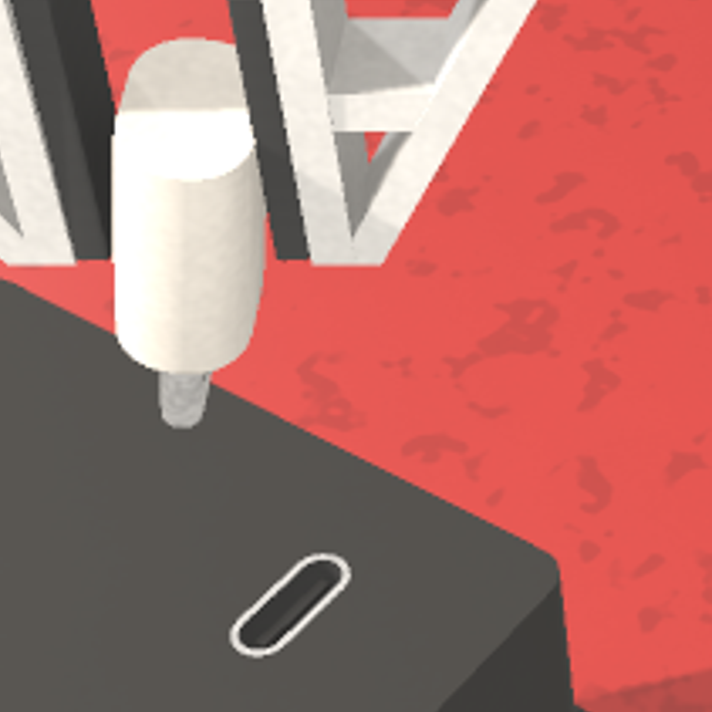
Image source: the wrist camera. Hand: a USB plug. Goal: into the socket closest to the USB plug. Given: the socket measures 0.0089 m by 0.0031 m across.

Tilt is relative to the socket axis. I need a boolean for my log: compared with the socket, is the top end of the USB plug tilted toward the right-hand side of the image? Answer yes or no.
yes
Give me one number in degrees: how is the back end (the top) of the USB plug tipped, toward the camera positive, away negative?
+10°
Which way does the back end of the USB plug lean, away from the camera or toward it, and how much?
Toward the camera, 10 degrees.
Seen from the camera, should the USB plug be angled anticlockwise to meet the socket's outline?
No
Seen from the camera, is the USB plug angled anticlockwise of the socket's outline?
Yes
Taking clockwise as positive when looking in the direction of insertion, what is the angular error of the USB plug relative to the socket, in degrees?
-32°
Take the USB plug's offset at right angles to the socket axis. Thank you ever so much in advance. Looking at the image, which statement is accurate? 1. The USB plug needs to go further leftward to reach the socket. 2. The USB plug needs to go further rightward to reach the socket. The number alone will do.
2
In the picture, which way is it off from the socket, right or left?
left
